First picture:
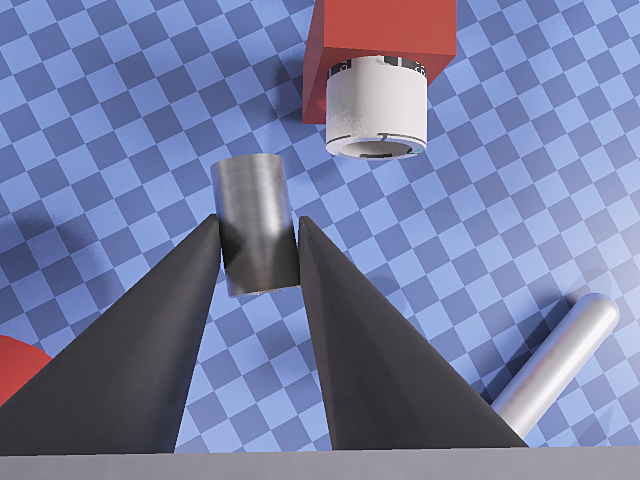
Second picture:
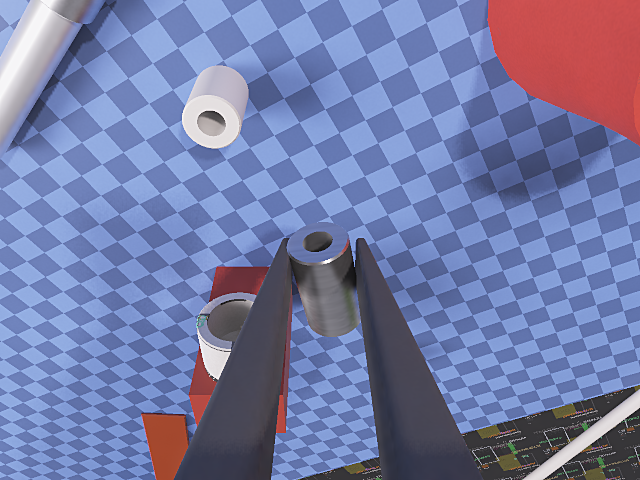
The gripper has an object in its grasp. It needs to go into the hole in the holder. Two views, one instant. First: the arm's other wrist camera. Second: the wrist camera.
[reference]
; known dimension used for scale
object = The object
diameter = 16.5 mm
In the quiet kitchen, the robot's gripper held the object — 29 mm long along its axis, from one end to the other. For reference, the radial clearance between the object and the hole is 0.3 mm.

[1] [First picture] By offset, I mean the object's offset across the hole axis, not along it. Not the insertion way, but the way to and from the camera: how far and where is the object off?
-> 5.6 mm too close to the camera

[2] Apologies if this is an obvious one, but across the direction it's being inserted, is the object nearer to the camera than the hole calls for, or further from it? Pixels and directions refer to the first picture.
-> nearer

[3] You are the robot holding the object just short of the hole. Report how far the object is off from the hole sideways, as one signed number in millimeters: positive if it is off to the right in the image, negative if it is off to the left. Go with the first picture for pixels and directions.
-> -29.5 mm

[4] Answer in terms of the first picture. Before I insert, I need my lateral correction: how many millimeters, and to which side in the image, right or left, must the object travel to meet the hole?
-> 29.5 mm, right

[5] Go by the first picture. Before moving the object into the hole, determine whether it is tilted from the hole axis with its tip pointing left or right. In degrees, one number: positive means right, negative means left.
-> -10

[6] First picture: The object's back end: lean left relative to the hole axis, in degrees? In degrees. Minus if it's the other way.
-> -10

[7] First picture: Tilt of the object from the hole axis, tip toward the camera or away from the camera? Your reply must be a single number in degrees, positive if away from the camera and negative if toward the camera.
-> 1

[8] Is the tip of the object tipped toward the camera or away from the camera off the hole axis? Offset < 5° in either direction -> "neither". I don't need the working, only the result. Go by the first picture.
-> neither
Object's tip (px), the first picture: (246, 164)
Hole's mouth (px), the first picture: (375, 150)
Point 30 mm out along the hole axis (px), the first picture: (374, 277)
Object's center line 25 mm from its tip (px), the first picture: (263, 274)
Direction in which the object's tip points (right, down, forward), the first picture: [-0.16, -0.98, 0.08]
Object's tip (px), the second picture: (334, 314)
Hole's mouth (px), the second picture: (235, 319)
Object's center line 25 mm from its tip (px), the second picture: (320, 252)
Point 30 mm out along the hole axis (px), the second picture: (224, 243)
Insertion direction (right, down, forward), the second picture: [0.00, 0.77, 0.64]
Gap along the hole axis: 5.2 mm
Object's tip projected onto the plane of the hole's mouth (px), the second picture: (334, 326)
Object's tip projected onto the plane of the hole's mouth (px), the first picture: (247, 141)
